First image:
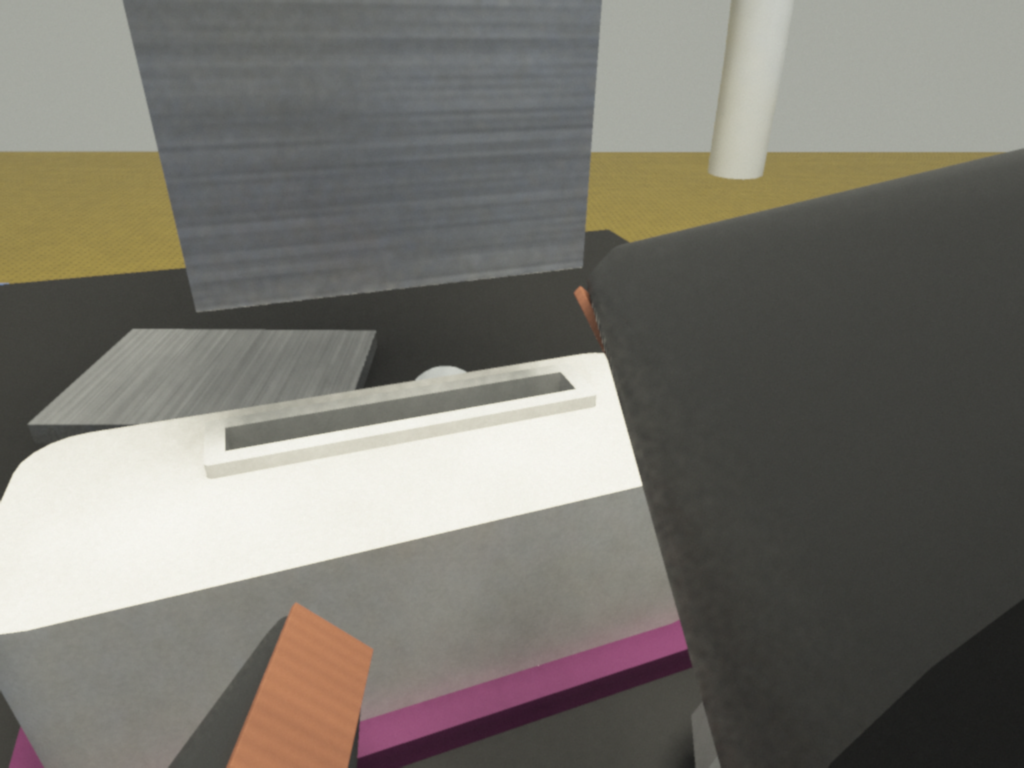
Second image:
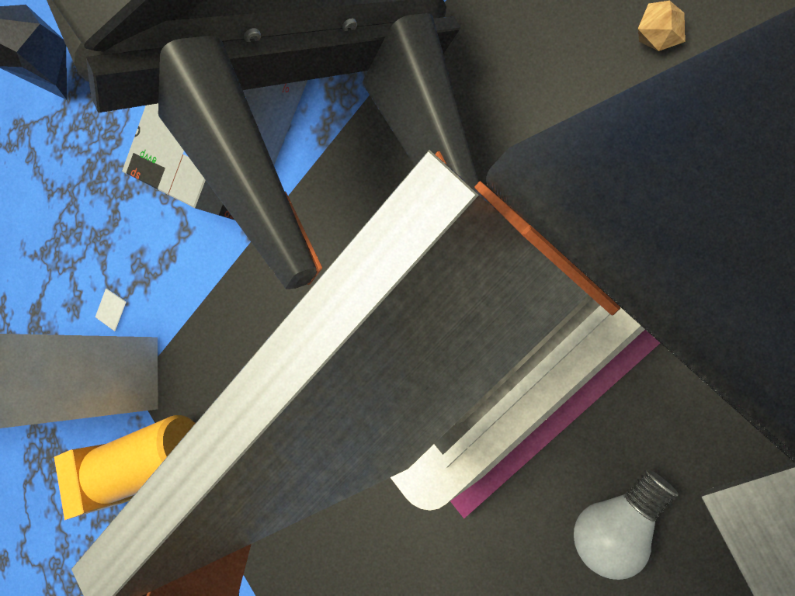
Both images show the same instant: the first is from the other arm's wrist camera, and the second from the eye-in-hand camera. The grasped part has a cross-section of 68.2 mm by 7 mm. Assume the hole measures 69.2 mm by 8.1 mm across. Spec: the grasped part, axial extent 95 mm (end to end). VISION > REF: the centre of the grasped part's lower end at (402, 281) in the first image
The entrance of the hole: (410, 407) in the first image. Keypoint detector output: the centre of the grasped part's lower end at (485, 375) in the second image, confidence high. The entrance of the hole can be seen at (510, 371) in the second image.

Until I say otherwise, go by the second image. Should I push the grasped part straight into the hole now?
Yes. It's lined up and straight, so slide it straight in.
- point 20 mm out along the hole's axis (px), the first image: (404, 315)
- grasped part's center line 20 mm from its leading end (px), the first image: (394, 166)
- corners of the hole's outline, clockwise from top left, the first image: (224, 427), (560, 371), (576, 389), (224, 451)
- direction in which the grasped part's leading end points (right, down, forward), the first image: [-0.02, 0.87, 0.50]
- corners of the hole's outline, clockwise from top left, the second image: (426, 435), (584, 280), (605, 300), (442, 455)
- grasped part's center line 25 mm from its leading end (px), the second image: (453, 380)
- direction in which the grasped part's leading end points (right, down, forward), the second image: [0.44, 0.08, 0.90]
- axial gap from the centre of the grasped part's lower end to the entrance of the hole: 26.6 mm
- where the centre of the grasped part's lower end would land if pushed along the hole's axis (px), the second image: (510, 371)
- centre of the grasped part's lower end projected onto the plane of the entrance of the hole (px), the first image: (411, 407)
